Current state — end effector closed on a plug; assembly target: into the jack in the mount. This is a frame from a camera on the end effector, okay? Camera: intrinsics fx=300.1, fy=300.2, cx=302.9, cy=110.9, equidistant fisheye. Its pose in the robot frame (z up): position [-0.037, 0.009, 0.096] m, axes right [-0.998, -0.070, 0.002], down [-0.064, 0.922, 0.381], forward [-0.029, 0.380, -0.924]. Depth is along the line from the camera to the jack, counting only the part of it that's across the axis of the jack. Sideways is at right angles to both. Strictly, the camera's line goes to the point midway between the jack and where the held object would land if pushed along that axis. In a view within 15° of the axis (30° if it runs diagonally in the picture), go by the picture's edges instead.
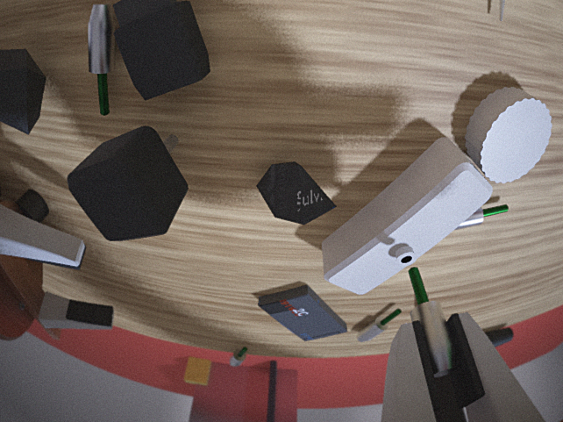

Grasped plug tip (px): [412, 269]
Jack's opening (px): [406, 259]
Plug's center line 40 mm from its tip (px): [441, 367]
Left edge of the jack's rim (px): [400, 261]
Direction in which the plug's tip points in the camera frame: [0.01, -0.38, 0.92]
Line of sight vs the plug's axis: 56.0°
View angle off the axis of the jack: 54.2°

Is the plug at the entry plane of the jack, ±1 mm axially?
No
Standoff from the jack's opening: 7 mm
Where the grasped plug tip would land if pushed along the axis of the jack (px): [408, 255]
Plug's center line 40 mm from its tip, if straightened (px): [443, 367]

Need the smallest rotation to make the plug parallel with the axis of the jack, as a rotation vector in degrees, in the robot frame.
[0, -1, 0]

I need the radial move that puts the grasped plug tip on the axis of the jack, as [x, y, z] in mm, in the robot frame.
[-0.1, 2.4, 0.0]

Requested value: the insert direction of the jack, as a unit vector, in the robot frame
[0.00, 0.00, -1.00]

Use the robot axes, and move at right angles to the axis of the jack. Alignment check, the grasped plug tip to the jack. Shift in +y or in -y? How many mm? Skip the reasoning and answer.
+y, 2 mm

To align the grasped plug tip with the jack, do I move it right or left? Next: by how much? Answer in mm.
Left, 1 mm

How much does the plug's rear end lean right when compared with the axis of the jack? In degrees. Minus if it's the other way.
-0.8
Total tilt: 0.8°
